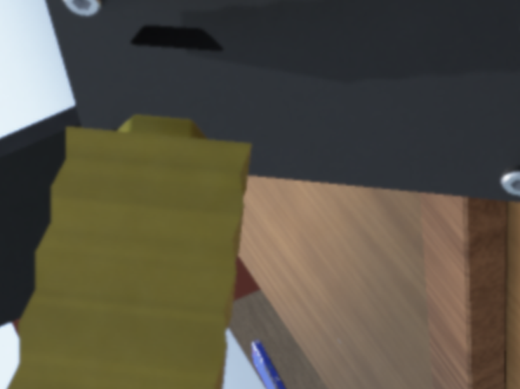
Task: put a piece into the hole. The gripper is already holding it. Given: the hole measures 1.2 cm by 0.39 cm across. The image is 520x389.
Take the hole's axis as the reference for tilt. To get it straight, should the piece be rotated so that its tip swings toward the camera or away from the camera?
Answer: Toward the camera
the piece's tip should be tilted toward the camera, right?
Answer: yes
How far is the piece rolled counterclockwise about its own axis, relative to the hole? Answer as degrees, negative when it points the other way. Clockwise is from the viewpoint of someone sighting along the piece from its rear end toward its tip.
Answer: -7.8
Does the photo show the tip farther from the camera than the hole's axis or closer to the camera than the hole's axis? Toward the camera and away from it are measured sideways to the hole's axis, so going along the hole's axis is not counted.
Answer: farther
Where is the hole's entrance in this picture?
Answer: [175, 37]
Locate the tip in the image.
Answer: [162, 127]
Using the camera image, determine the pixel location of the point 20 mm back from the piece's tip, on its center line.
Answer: [140, 251]
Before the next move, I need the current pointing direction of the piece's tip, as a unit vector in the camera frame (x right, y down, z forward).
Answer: [0.16, -0.79, 0.59]
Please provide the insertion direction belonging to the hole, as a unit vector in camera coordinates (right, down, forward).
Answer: [0.26, -0.86, 0.45]
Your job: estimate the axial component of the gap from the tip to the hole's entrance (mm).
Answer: 12.8
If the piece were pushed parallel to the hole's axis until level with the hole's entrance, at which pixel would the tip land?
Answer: [186, 46]
